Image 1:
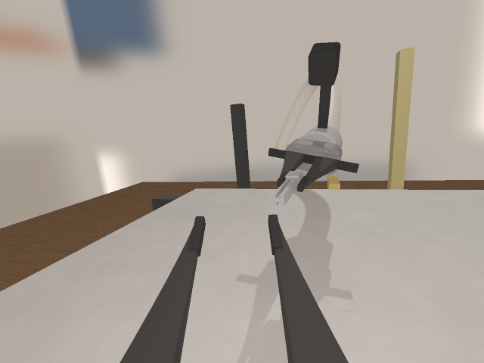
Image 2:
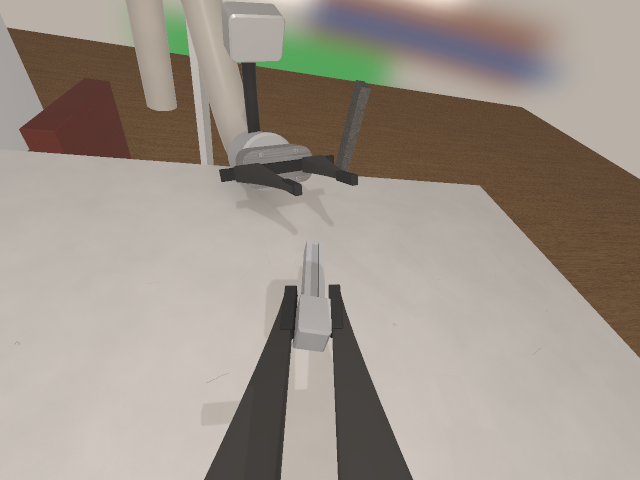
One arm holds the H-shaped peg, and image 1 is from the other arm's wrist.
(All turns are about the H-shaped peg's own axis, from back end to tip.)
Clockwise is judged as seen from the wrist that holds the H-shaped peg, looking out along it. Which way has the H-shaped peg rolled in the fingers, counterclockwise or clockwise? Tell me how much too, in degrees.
14.8° clockwise

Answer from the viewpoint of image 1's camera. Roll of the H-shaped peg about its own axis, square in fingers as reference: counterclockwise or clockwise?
Counterclockwise
